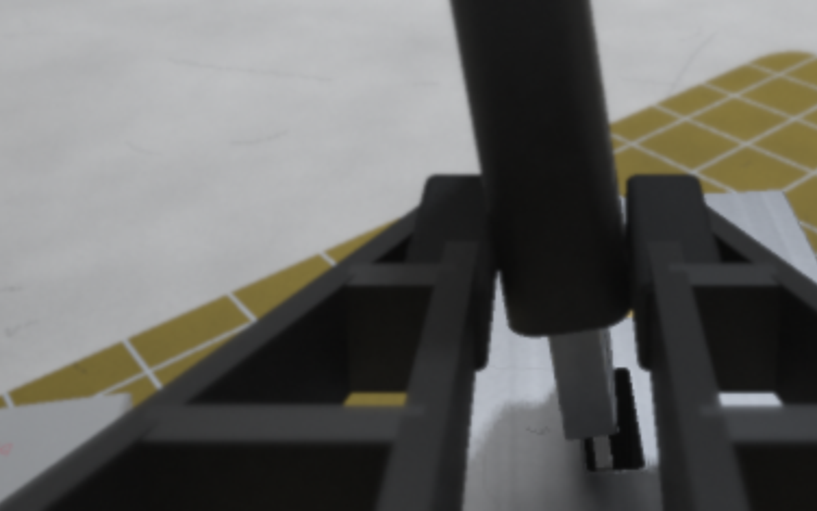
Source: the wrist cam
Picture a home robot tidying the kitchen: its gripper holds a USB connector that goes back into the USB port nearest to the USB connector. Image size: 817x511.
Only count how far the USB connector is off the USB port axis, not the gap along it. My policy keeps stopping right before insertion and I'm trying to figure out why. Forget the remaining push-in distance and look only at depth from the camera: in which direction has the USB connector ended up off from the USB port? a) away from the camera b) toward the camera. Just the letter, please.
a
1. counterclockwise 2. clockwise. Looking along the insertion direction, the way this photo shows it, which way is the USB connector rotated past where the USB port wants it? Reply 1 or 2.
2
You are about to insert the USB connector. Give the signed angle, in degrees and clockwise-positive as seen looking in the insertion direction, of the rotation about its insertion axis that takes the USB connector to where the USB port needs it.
-3°
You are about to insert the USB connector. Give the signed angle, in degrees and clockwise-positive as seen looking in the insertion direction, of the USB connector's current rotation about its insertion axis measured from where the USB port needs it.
+3°
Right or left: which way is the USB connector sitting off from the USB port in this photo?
left
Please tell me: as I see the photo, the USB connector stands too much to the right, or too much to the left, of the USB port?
Too much to the left
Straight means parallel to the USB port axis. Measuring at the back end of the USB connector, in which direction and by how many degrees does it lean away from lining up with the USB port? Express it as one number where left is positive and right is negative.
+7°
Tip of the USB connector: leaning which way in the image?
Right
